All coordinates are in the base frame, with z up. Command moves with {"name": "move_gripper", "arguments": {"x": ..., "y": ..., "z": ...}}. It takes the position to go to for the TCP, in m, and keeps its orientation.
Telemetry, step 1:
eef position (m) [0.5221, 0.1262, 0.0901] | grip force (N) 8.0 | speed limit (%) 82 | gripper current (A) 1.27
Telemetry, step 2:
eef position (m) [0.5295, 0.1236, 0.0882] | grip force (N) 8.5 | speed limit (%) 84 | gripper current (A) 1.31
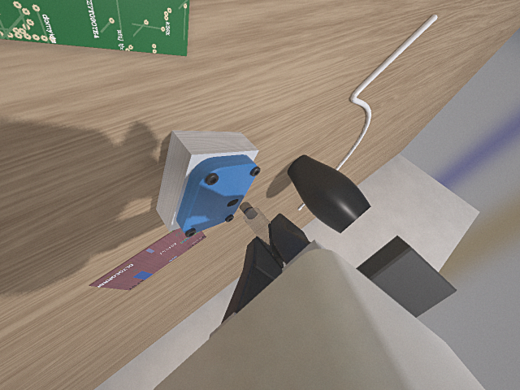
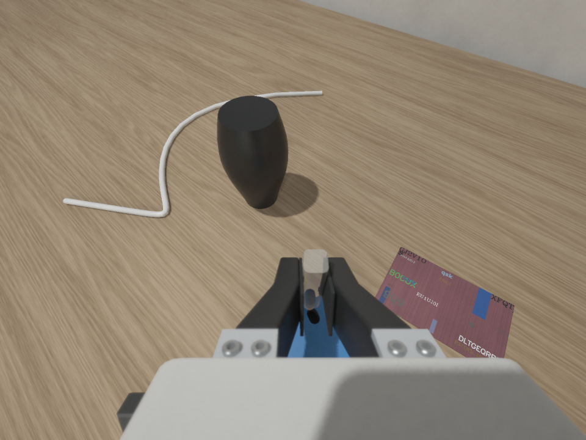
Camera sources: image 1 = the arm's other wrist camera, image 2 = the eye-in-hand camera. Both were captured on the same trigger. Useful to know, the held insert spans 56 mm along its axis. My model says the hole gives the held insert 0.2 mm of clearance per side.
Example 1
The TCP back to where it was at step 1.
{"name": "move_gripper", "arguments": {"x": 0.5221, "y": 0.1262, "z": 0.0901}}

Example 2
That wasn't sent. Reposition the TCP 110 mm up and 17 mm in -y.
{"name": "move_gripper", "arguments": {"x": 0.5295, "y": 0.1066, "z": 0.1982}}
